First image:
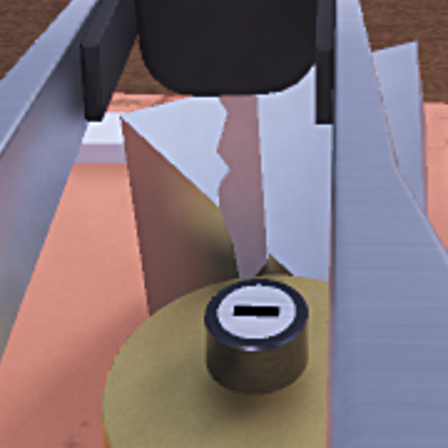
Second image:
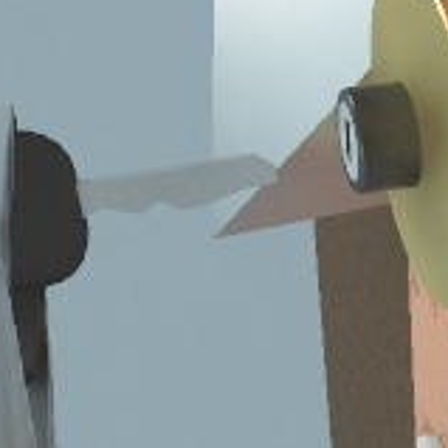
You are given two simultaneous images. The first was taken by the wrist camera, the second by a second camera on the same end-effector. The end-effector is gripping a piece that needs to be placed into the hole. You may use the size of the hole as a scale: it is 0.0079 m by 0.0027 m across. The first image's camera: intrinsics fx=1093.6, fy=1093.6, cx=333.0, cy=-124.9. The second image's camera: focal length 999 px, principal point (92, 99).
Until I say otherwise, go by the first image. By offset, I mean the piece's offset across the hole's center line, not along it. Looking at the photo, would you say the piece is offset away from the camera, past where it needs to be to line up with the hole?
No
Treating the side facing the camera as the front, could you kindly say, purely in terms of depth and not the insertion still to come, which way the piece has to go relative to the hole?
Toward the back
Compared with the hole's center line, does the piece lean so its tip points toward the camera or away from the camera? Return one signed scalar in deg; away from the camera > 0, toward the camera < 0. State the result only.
-5
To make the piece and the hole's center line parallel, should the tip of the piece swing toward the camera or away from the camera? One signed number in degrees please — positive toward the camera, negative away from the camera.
-5
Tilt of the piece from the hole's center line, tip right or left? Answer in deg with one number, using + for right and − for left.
3
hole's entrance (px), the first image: (256, 311)
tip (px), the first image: (247, 274)
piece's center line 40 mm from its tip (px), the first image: (230, 41)
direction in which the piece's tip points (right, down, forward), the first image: [0.05, 0.97, 0.23]
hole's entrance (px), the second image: (348, 141)
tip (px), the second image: (276, 172)
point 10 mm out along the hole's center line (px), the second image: (287, 149)
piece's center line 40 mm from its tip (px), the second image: (31, 209)
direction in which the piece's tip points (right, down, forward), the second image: [0.98, -0.16, -0.14]
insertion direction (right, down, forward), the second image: [0.99, -0.13, -0.05]
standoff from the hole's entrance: 13 mm
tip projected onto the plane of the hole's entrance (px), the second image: (359, 162)
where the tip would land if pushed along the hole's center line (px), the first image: (248, 341)
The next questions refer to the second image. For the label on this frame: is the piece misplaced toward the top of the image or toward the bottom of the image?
Bottom
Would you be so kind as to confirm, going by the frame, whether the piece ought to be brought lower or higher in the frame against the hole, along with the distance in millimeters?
Higher, 4 mm
